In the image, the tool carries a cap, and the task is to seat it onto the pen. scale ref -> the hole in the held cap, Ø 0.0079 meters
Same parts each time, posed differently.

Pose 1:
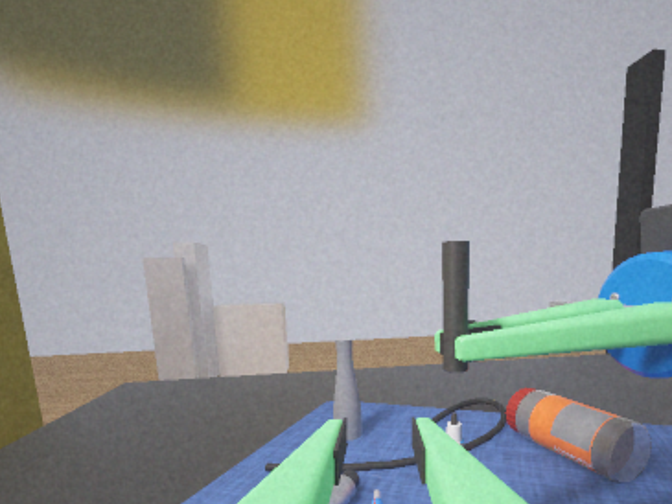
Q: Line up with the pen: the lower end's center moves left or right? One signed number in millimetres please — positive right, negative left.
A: -0.3
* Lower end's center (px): [455, 369]
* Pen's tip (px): [454, 413]

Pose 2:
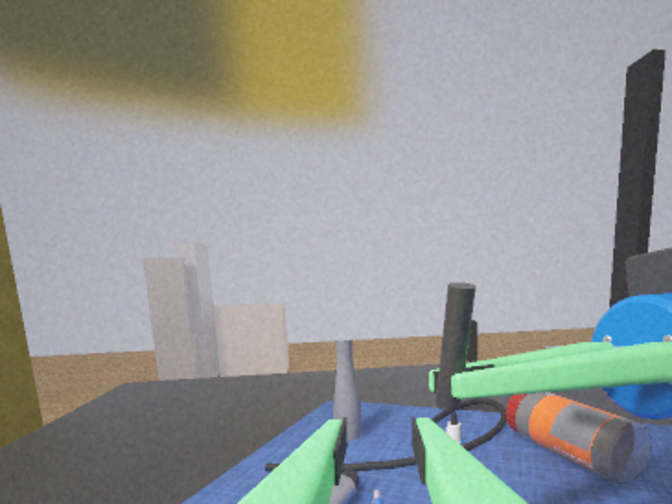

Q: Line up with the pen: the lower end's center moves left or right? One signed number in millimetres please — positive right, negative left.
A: 3.0
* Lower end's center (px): [447, 405]
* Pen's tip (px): [454, 413]

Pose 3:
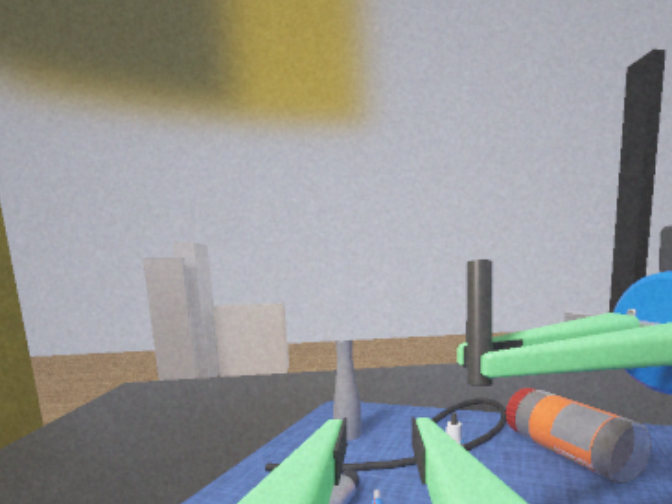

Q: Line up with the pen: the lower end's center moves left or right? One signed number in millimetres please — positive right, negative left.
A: -10.9
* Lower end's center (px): [479, 385]
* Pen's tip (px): [454, 413]

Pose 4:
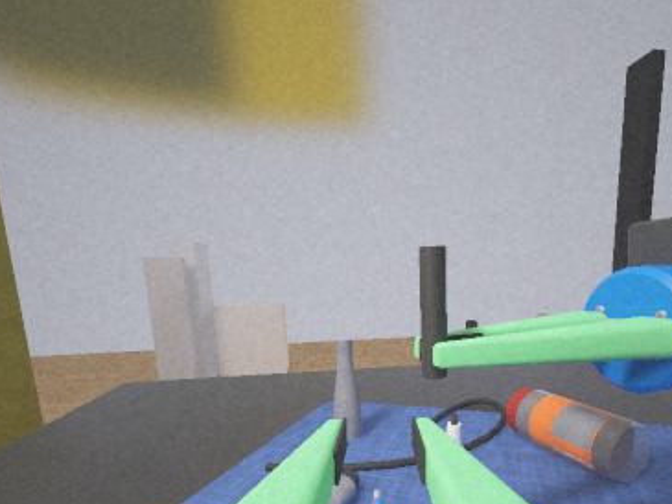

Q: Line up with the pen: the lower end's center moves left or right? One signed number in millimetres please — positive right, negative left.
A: 8.6
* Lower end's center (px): [434, 375]
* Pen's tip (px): [454, 413]

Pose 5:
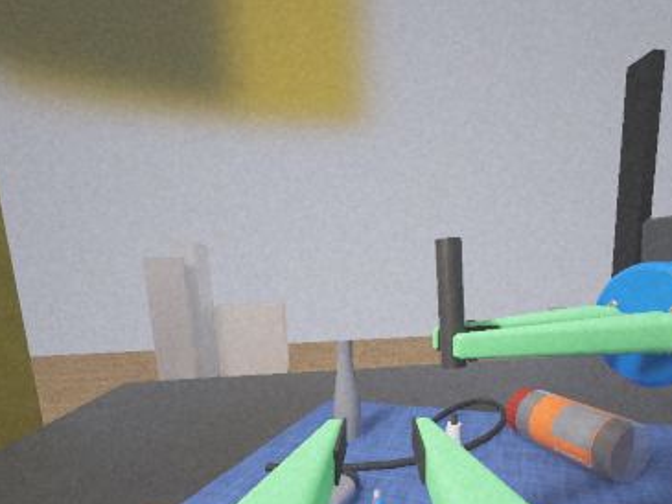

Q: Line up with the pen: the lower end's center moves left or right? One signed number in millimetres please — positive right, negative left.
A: 0.2
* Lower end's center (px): [453, 366]
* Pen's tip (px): [454, 413]

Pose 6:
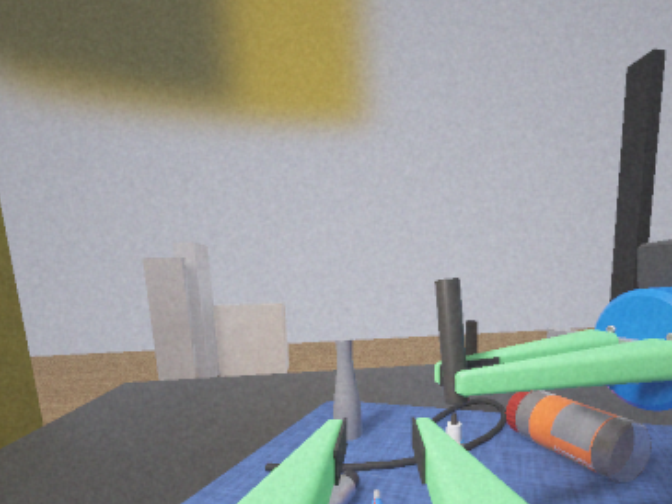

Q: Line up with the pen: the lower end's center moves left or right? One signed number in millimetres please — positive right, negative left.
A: -1.1
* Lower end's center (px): [456, 402]
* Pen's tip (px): [454, 413]

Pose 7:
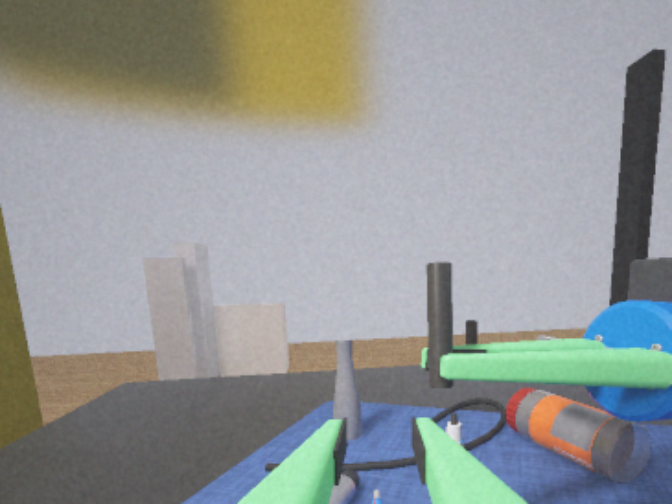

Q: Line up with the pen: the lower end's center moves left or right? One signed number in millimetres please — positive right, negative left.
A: 5.8
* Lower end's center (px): [441, 386]
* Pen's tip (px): [454, 413]

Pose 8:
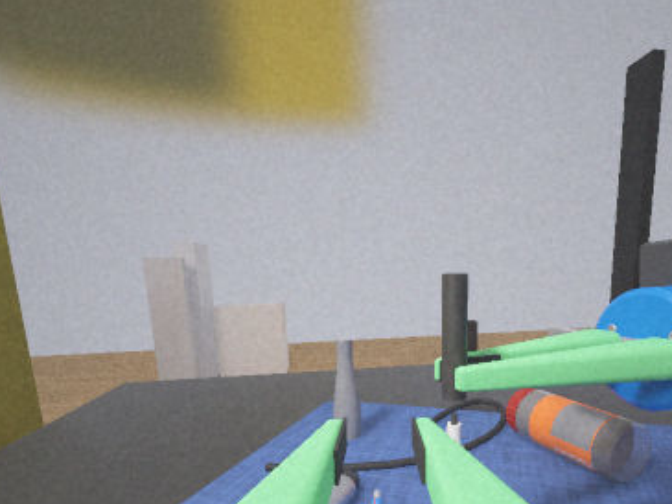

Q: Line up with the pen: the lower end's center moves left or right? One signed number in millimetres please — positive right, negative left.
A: 0.0
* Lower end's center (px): [454, 397]
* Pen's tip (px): [454, 413]
